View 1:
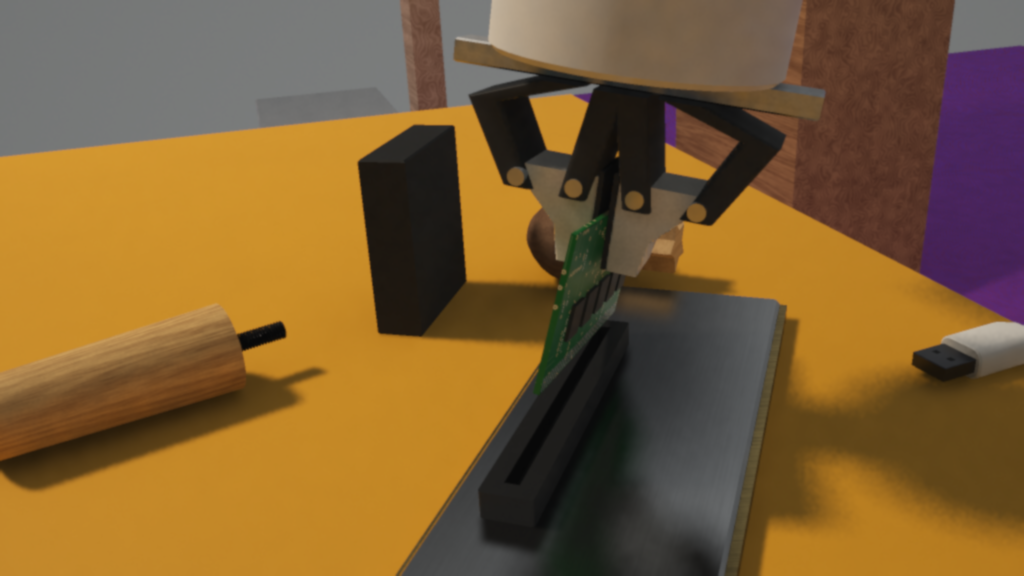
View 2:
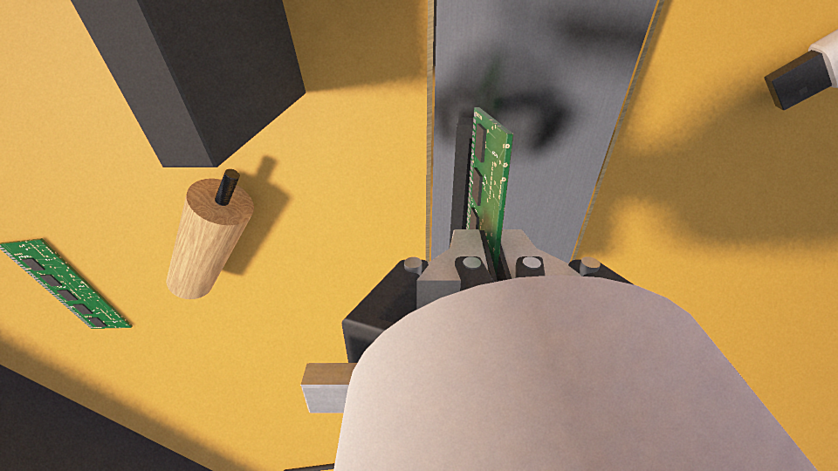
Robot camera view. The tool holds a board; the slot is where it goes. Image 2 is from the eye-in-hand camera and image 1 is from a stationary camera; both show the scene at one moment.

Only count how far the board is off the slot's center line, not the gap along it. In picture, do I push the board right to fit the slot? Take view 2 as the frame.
No
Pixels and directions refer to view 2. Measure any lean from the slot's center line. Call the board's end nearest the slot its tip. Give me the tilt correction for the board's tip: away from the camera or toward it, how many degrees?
Toward the camera, 11°
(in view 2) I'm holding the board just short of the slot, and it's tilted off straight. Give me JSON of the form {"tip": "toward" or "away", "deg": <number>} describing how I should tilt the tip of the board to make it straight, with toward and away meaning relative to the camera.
{"tip": "toward", "deg": 11}
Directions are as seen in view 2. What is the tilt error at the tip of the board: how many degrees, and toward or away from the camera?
11° away from the camera
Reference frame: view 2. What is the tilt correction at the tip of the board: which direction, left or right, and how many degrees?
Right, 12°
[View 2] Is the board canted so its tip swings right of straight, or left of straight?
Left
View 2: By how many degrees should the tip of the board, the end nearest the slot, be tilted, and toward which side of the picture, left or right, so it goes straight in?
12° to the right
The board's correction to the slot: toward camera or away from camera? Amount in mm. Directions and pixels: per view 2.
Away from camera, 12.7 mm.
